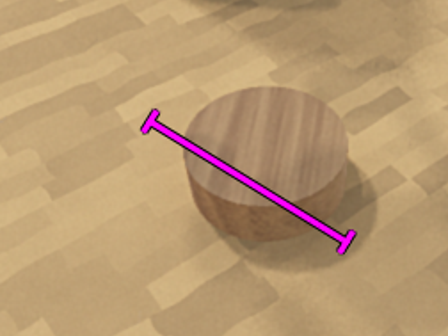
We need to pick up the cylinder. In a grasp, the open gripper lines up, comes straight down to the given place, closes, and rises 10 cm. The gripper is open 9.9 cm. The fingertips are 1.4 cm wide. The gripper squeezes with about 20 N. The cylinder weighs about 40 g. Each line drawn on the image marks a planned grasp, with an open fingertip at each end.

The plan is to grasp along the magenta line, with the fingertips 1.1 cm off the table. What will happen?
It's held firmly, and lifts cleanly.
